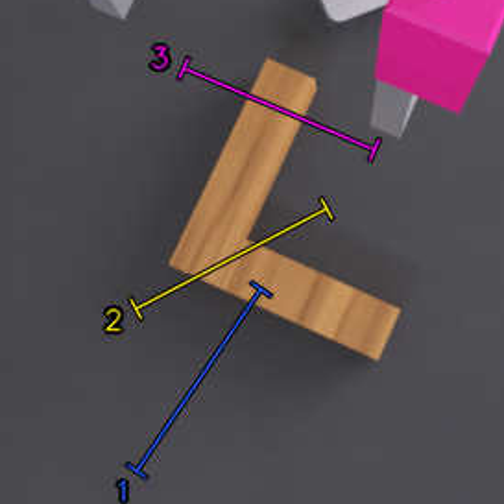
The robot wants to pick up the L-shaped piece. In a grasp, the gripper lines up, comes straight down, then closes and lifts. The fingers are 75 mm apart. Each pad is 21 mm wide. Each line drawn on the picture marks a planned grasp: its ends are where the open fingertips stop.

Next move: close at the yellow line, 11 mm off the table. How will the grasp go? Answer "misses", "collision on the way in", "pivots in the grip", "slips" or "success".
success
